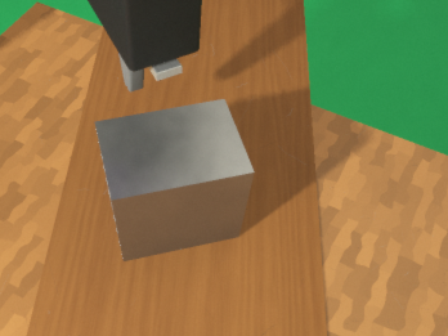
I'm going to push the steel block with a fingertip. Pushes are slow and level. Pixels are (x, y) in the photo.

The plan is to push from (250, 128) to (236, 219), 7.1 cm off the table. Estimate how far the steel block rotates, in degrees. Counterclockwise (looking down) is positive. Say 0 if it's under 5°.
-21
